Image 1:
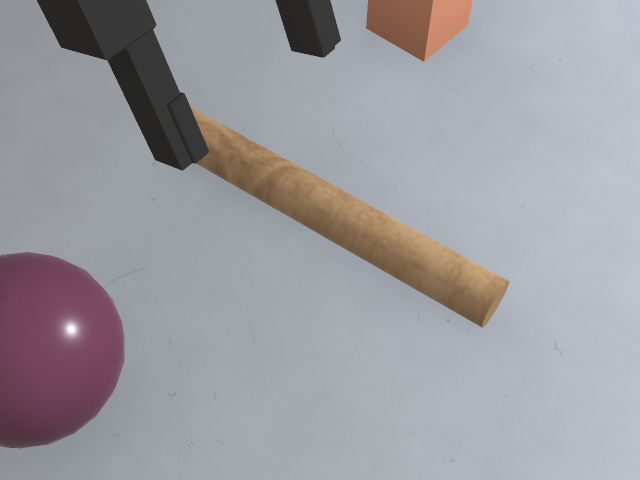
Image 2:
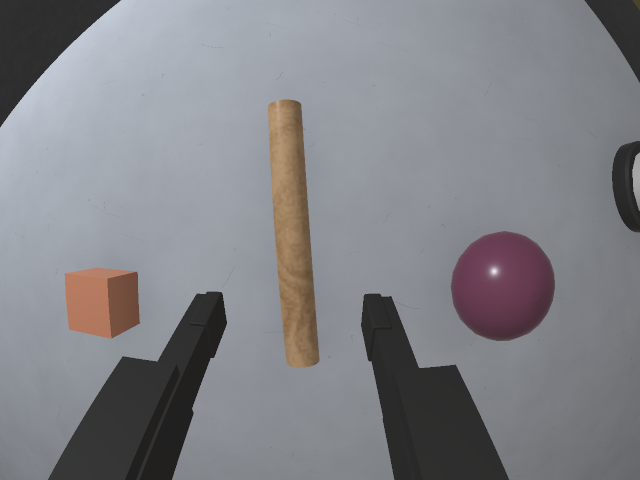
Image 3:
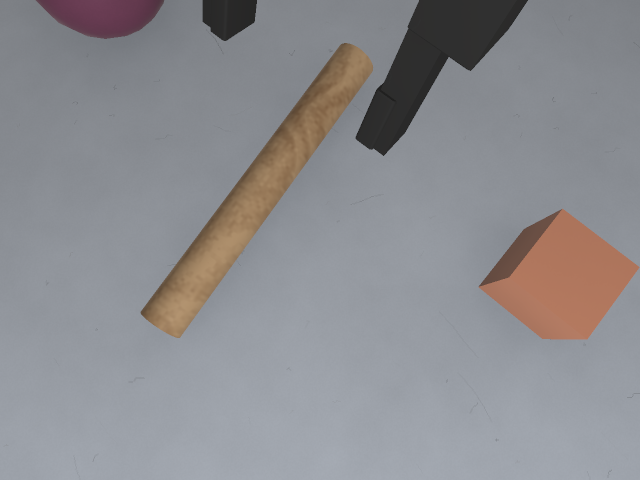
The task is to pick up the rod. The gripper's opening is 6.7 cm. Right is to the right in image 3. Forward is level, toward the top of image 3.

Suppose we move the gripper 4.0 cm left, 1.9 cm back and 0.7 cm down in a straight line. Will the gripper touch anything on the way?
No.
